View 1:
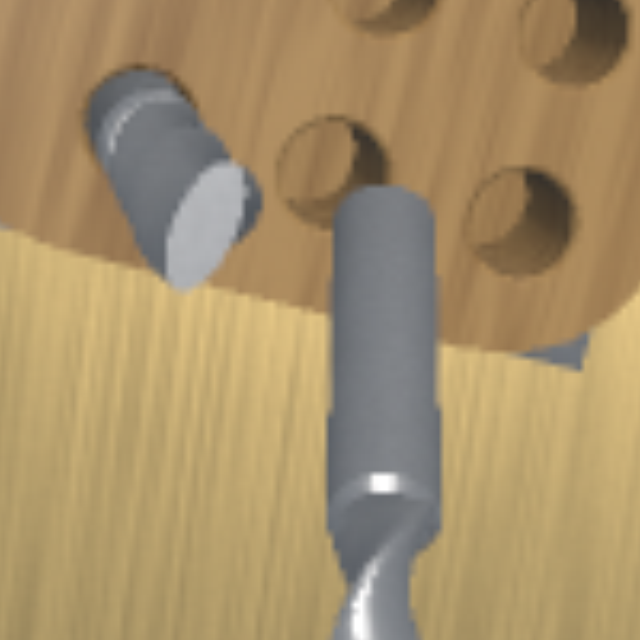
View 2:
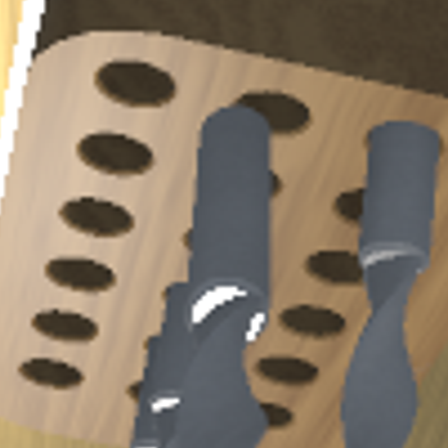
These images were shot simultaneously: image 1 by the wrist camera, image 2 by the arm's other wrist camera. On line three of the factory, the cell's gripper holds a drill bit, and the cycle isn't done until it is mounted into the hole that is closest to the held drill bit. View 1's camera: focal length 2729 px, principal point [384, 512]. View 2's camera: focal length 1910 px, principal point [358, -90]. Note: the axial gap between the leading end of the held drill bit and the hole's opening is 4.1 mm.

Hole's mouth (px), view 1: [334, 176]
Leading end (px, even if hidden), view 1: [383, 220]
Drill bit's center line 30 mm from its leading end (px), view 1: [383, 519]
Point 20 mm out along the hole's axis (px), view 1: [377, 213]
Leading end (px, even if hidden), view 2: [235, 134]
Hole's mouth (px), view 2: [271, 114]
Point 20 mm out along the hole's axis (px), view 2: [243, 297]
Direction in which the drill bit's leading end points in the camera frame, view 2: [-0.04, -0.38, 0.93]
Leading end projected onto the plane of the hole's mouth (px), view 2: [241, 98]
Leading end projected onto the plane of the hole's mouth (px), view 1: [375, 212]
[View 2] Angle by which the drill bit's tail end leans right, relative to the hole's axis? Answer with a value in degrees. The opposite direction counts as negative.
3
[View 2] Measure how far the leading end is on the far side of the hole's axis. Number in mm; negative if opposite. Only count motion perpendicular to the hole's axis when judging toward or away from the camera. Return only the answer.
-2.1
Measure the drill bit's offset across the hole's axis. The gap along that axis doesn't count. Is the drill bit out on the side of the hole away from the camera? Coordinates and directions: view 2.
No
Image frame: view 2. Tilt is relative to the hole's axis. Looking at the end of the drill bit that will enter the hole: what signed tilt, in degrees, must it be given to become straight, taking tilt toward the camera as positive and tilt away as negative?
29°
